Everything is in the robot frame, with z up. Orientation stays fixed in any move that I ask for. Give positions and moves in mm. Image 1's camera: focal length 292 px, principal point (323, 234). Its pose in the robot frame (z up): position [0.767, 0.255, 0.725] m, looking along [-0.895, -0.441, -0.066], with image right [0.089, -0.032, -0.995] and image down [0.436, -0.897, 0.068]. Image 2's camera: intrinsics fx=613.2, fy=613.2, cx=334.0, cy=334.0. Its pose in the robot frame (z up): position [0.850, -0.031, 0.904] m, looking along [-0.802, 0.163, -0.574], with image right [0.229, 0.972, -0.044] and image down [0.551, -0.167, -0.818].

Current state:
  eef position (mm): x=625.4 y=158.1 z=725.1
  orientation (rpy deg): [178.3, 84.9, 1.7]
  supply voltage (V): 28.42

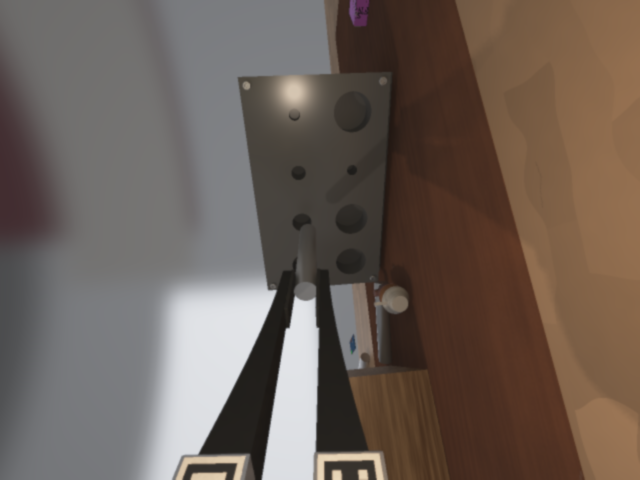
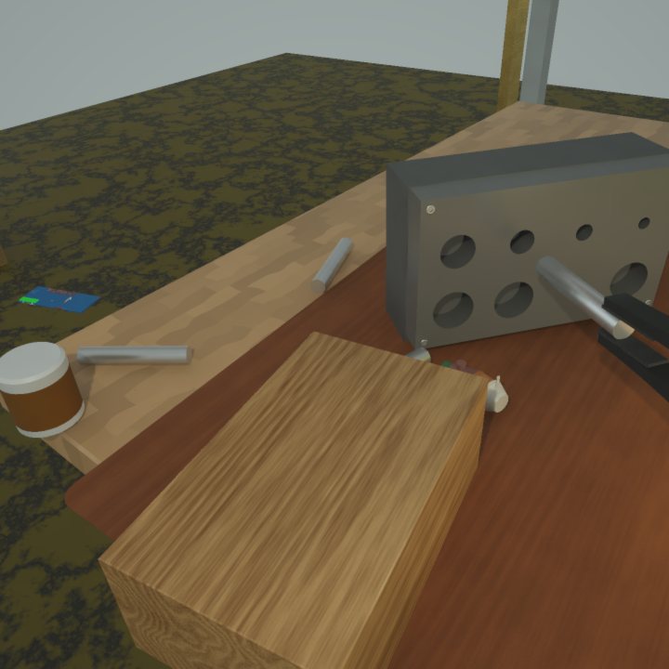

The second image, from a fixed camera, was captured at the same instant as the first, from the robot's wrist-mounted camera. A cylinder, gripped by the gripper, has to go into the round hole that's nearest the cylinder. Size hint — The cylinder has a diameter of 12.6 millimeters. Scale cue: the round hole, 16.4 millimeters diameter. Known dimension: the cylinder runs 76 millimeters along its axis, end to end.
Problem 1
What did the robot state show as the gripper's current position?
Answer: x=625.4 y=158.1 z=725.1
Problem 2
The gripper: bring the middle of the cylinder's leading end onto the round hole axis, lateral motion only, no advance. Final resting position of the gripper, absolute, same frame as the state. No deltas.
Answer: x=625.4 y=155.2 z=729.4
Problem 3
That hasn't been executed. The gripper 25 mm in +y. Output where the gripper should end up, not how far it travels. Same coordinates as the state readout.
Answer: x=625.4 y=183.1 z=725.1
